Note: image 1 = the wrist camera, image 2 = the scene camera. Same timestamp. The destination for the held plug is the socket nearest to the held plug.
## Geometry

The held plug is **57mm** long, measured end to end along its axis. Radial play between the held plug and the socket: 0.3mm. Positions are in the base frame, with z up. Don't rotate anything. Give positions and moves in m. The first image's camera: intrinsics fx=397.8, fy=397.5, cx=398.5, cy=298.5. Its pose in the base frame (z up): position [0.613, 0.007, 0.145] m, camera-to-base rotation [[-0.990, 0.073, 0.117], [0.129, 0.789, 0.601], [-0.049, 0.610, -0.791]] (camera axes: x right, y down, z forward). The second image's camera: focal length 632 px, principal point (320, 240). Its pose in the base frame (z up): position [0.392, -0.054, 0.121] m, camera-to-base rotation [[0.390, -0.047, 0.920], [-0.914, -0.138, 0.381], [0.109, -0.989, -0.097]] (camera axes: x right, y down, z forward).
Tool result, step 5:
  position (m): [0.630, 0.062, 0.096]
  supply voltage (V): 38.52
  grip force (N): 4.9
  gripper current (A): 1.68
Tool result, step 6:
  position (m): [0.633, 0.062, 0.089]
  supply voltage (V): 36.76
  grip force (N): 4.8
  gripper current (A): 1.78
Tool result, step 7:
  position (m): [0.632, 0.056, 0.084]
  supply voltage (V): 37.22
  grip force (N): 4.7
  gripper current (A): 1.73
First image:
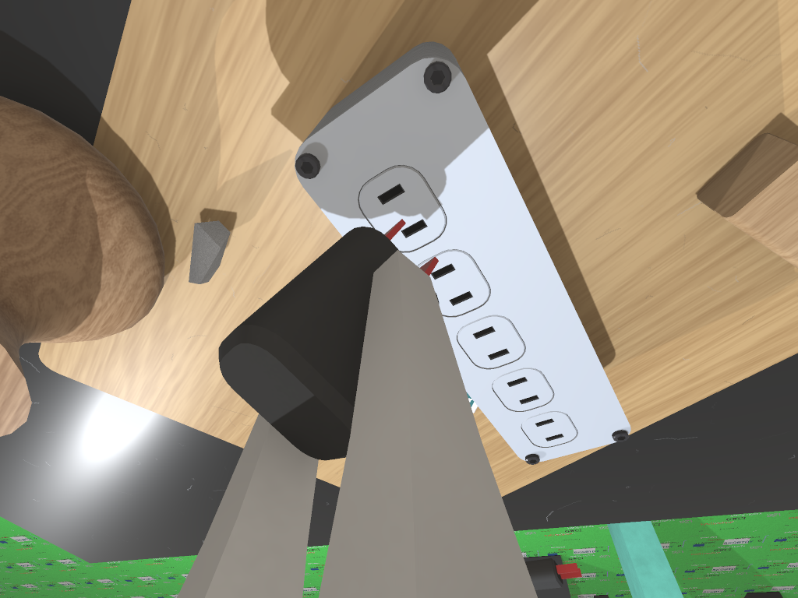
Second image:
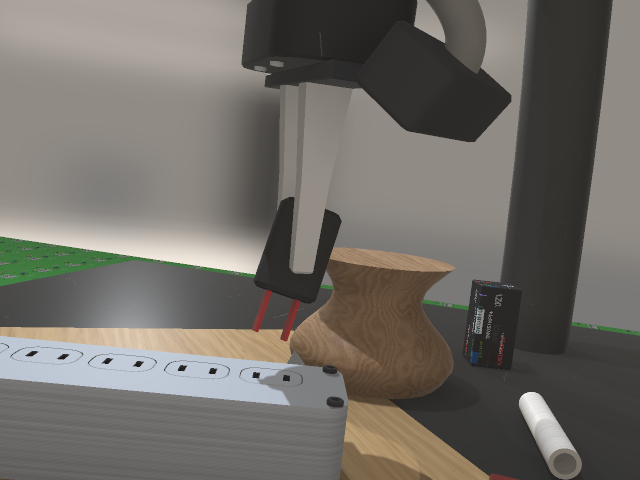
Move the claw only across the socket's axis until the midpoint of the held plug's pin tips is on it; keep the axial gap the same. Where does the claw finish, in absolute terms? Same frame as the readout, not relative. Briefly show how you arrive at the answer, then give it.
Now at [0.632, 0.056, 0.084]
Move by [0.003, -0.001, 0.000]
x: 0.632 + 0.003 = 0.635
y: 0.056 - 0.001 = 0.055
z: 0.084 + 0.000 = 0.084
=> [0.635, 0.055, 0.084]
